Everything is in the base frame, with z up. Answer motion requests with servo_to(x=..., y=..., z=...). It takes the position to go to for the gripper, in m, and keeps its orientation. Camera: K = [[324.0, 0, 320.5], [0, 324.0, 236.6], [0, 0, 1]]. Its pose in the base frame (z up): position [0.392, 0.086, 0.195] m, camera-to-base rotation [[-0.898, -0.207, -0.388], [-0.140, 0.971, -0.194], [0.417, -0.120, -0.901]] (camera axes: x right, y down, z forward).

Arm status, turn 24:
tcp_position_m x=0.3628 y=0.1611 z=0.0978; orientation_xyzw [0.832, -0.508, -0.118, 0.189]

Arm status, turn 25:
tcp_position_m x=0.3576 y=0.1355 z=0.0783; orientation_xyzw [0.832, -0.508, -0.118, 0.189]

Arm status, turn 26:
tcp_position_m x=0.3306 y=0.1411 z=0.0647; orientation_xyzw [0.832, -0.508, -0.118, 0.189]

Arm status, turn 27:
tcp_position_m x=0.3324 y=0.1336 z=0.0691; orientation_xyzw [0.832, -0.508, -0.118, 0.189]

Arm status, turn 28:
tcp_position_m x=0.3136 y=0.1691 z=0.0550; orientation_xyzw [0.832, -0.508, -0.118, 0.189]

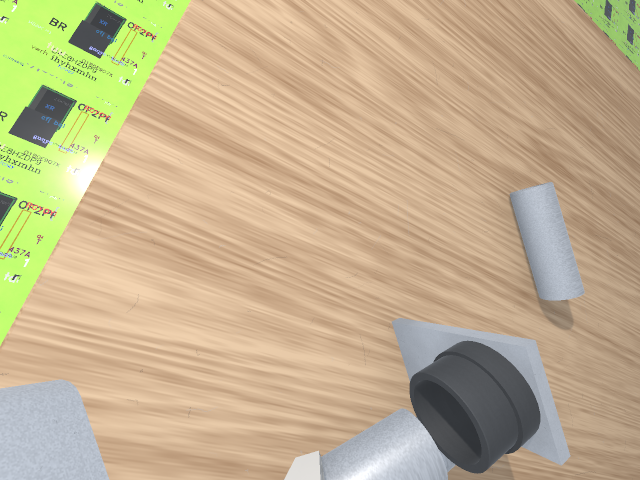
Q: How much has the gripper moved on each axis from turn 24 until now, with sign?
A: x=-0.0492 y=0.0080 z=-0.0428
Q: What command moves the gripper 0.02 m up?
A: servo_to(x=0.3136, y=0.1691, z=0.0750)
